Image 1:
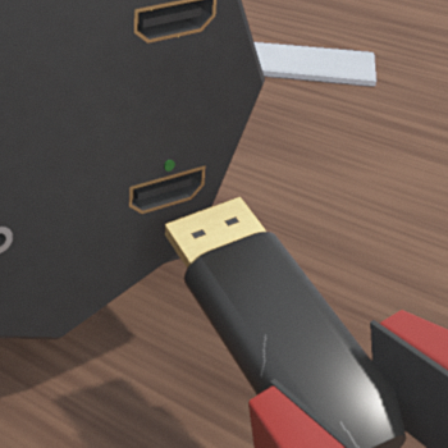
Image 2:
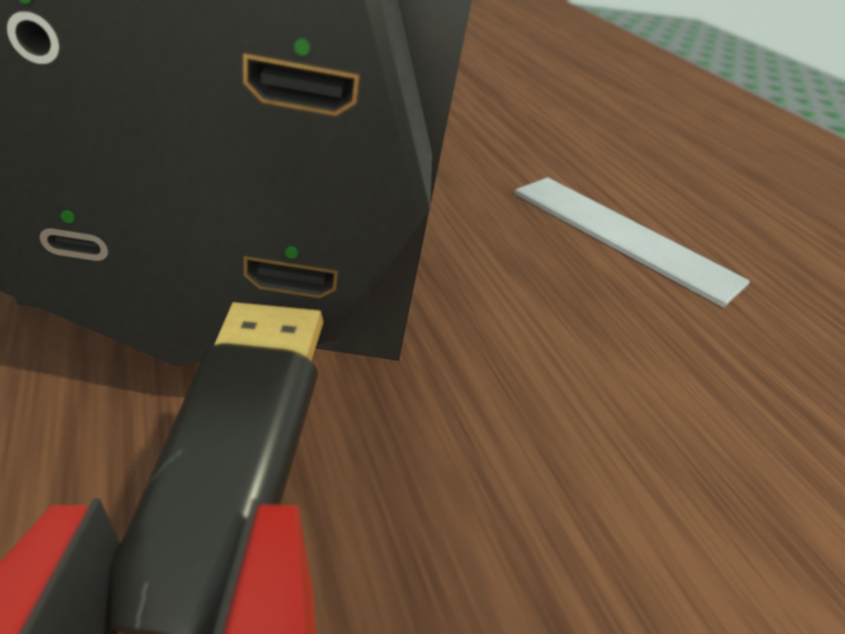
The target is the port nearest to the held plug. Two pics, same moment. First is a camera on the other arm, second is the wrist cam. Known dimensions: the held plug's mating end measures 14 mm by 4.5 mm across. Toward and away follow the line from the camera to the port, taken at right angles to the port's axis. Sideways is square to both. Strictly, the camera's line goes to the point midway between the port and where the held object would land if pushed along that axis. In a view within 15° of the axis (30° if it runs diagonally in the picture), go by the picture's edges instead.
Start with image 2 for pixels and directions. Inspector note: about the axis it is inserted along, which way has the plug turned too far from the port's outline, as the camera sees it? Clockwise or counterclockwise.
counterclockwise
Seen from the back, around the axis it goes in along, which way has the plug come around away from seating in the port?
Counterclockwise
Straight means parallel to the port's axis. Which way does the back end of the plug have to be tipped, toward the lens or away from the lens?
Toward the lens
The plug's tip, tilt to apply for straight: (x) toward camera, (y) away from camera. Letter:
y
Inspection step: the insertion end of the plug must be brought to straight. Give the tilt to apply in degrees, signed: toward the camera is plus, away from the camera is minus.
-15°
